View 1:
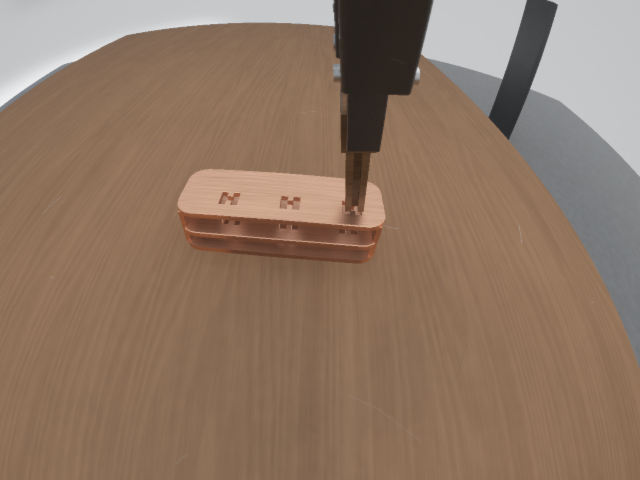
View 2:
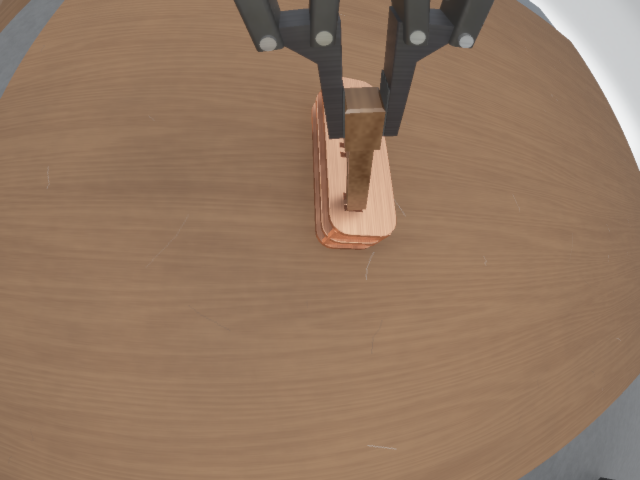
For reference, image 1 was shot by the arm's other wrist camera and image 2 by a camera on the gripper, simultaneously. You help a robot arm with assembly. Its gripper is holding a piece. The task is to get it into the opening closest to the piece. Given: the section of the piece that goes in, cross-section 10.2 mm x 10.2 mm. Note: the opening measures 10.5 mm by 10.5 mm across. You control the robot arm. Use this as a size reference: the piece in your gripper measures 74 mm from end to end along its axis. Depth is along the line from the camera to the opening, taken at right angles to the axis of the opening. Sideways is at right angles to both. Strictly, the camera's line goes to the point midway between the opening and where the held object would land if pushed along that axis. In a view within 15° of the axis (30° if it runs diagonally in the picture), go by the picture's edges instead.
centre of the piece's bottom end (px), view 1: (354, 203)
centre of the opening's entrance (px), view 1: (352, 207)
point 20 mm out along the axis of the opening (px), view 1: (358, 179)
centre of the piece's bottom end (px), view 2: (355, 202)
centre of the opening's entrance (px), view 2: (353, 202)
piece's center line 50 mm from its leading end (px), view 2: (360, 141)
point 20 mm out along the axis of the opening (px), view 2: (367, 187)
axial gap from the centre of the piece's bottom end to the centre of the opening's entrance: 2 mm
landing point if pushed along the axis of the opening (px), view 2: (354, 203)
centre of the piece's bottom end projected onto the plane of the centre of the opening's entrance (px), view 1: (353, 207)

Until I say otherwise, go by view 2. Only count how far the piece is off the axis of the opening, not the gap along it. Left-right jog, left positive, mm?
1 mm

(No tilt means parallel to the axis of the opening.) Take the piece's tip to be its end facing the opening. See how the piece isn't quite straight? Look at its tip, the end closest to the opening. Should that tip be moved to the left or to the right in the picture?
Left

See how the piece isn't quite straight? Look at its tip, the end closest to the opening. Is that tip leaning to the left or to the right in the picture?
Right

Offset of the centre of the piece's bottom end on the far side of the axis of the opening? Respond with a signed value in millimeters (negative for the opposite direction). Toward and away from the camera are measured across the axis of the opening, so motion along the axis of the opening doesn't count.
0

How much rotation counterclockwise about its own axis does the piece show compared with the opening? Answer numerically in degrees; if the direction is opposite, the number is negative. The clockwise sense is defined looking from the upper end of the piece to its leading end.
0

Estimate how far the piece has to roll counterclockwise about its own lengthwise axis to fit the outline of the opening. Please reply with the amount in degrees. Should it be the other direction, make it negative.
0
